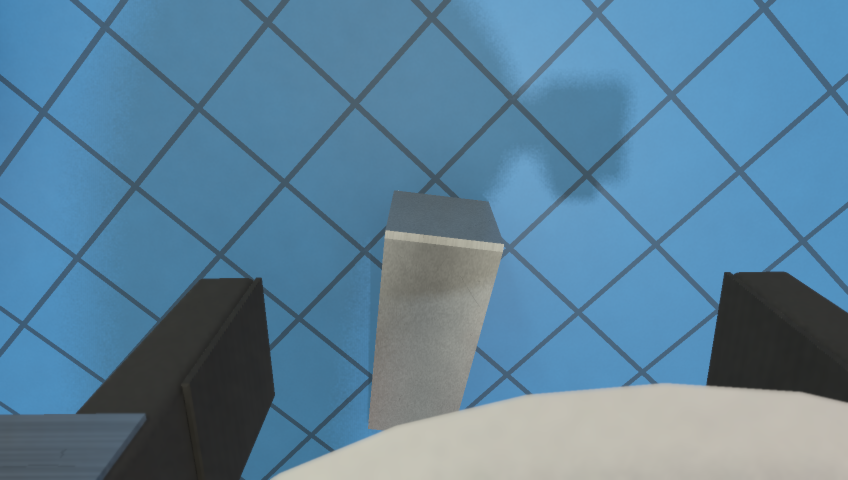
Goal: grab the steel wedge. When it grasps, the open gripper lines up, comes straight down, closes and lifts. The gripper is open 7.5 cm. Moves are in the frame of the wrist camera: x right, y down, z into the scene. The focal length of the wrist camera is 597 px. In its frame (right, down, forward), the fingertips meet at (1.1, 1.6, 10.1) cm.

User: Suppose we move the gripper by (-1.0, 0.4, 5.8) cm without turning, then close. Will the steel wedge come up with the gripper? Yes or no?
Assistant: Yes

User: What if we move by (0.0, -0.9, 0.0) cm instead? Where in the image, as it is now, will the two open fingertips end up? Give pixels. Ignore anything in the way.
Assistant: (269, 282) and (713, 277)

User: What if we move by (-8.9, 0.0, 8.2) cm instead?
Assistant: (47, 294) and (291, 291)

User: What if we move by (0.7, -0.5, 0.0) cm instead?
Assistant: (308, 311) and (753, 306)

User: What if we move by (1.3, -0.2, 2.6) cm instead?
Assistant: (359, 309) and (713, 305)
